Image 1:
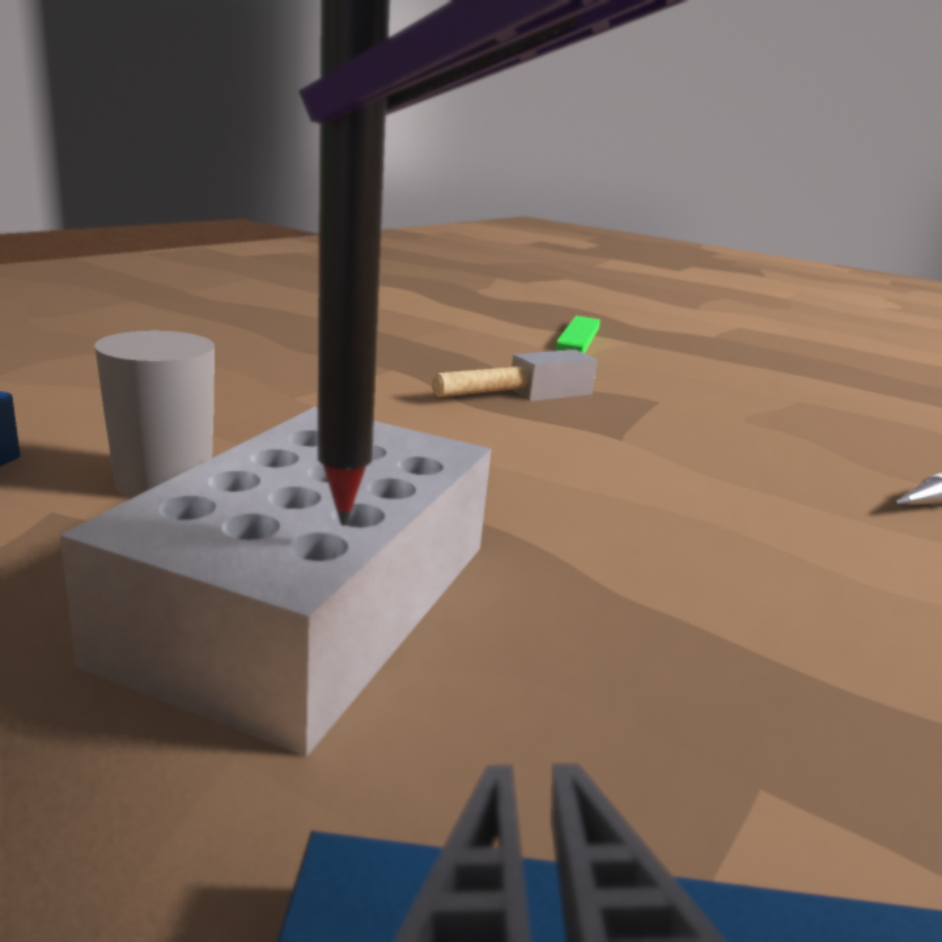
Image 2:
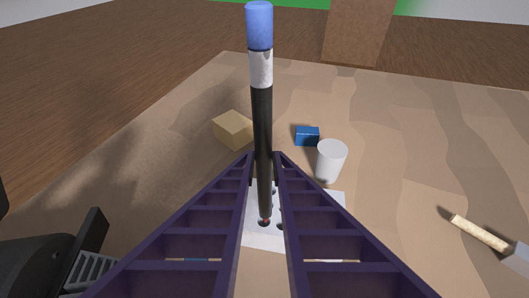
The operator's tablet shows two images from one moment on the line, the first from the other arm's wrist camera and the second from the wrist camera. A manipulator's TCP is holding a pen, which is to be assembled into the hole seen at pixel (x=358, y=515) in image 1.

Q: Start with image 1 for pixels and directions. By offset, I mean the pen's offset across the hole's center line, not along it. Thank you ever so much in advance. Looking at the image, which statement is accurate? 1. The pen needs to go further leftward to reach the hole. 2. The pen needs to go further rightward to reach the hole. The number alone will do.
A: 2
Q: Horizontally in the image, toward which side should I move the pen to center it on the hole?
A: The right.
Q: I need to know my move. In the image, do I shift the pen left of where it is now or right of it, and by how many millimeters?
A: Right of it, 2.9 mm
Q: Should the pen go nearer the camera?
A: No
